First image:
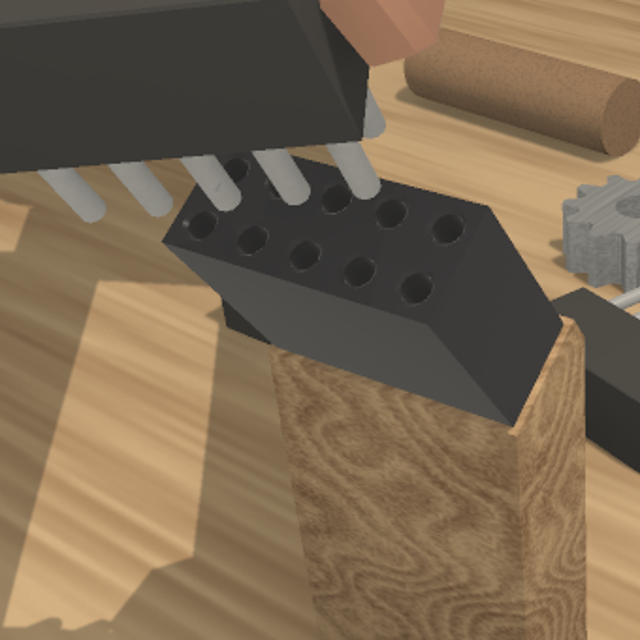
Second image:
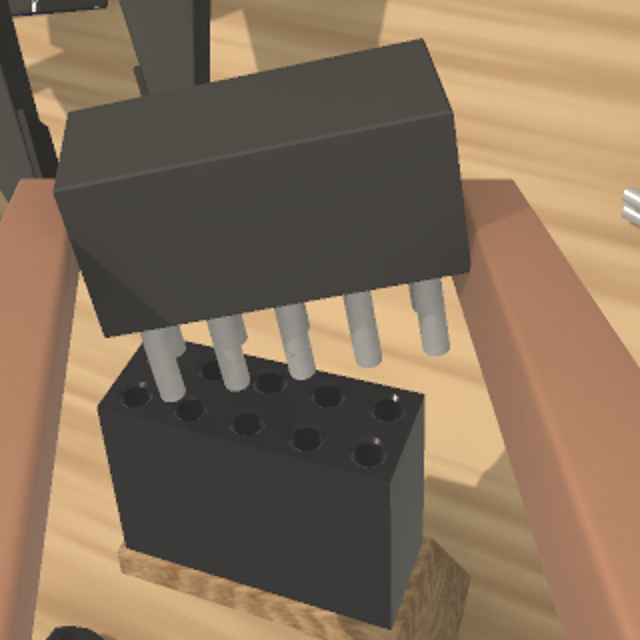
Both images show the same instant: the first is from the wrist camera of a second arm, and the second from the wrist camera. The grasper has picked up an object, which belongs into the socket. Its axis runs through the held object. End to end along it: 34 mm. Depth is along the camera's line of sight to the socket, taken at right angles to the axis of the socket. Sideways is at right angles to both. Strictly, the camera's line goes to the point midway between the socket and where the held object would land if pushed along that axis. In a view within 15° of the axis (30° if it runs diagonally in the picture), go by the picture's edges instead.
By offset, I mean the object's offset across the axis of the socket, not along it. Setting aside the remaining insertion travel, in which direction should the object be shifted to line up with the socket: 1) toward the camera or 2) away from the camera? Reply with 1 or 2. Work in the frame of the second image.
2

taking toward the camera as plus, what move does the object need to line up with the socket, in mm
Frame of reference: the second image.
-1.9 mm

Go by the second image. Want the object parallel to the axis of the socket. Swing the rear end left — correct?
No

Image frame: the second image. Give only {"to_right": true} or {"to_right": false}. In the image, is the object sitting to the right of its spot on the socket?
{"to_right": true}

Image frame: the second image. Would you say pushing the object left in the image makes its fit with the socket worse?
No

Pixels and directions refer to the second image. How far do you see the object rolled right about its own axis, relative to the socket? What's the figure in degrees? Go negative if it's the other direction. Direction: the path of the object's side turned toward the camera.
25

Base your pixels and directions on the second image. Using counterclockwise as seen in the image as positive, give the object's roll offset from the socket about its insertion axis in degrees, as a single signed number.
25
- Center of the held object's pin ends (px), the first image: (232, 169)
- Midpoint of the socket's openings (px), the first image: (318, 224)
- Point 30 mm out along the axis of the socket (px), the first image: (174, 58)
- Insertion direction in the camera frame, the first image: [0.27, 0.39, 0.88]
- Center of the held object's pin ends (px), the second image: (300, 348)
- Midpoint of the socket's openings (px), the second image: (258, 400)
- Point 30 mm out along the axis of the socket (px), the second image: (239, 209)
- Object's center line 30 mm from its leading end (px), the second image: (252, 142)
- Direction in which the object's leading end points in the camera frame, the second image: [0.23, 0.81, 0.54]
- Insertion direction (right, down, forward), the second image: [0.11, 0.82, 0.56]
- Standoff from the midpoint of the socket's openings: 10.0 mm
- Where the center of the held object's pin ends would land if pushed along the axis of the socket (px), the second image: (304, 408)
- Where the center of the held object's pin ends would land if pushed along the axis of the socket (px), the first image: (276, 217)
